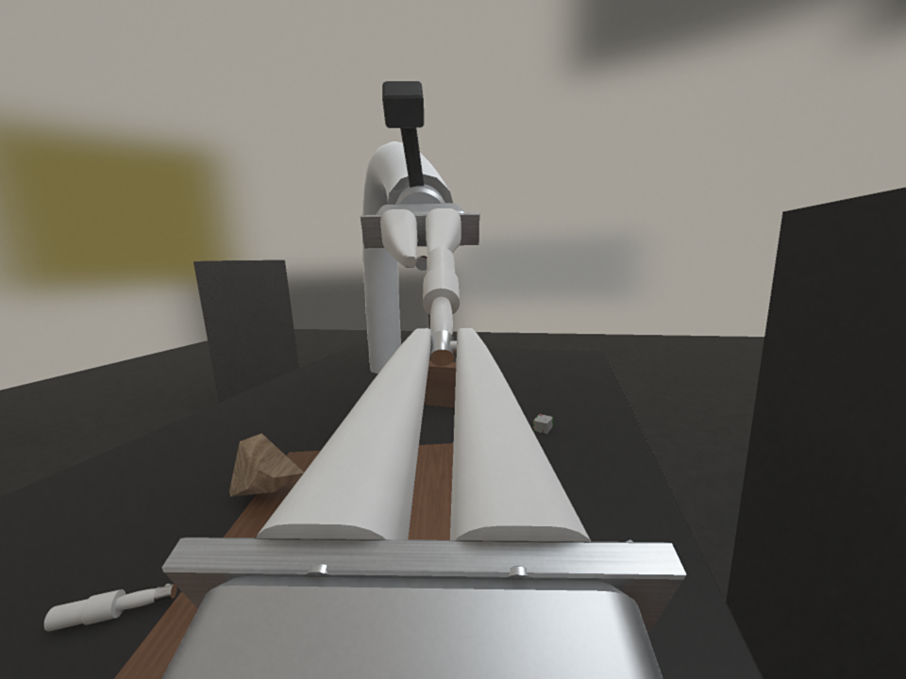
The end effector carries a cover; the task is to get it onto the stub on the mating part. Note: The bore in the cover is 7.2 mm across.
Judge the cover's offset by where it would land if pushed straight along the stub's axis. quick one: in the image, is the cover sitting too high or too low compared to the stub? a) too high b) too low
a

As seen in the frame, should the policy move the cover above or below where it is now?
Below

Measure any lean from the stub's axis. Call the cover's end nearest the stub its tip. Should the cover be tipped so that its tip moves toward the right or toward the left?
Its tip should move toward the left.

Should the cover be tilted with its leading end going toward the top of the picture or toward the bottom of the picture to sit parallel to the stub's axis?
down

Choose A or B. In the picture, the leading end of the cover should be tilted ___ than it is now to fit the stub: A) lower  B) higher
A

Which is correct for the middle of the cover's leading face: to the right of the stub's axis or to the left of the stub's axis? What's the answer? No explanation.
right
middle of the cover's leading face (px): [440, 258]
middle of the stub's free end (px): [422, 264]
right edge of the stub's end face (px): [428, 264]
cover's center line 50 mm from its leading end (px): [441, 323]
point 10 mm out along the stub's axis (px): [422, 264]
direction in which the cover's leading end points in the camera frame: [-0.03, -0.69, 0.73]

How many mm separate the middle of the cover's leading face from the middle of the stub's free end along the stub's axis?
Hard to tell when looking along the axis: roughly 0 to 14 mm. A look from the side would help.
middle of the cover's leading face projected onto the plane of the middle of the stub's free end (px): [440, 258]
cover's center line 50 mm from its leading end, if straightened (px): [446, 258]
